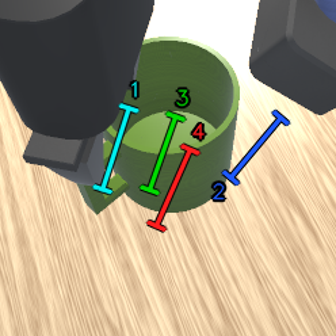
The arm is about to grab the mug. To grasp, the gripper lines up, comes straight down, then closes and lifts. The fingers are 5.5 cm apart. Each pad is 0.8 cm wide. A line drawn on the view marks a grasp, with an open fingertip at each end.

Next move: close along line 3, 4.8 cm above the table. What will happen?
It's held firmly, and lifts cleanly.
